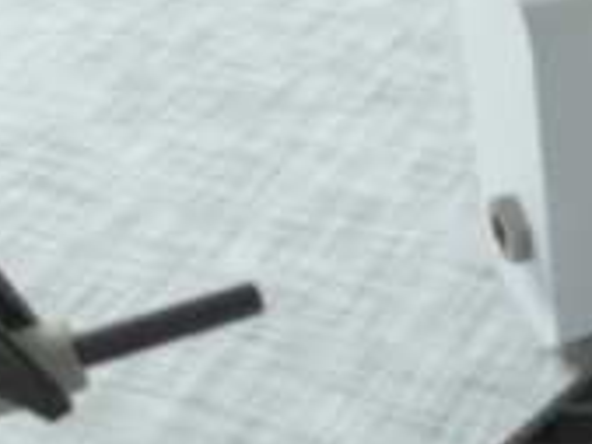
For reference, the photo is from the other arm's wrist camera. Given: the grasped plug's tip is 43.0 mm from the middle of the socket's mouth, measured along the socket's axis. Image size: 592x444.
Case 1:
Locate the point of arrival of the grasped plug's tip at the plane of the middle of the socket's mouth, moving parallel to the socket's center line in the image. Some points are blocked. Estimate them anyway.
(494, 224)
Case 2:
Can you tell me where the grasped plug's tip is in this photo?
(261, 296)
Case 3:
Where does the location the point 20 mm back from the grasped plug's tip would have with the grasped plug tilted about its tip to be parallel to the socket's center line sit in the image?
(140, 333)
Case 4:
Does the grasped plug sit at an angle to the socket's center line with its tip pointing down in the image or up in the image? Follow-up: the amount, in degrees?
0°
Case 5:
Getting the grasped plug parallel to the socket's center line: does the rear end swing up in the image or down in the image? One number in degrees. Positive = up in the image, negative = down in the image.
0
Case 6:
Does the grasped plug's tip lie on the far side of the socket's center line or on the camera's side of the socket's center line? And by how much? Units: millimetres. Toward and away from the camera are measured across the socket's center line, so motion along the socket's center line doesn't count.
Hard to tell from this view: somewhere between 7.0 mm to the camera's side and 5.0 mm to the far side. I'd look again from closer, or from another side.
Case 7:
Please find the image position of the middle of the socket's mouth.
(499, 231)
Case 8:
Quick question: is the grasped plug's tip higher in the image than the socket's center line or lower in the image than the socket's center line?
Higher
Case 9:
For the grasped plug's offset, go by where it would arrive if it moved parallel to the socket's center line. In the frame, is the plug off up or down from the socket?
up
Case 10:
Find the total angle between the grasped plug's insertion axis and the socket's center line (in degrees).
0
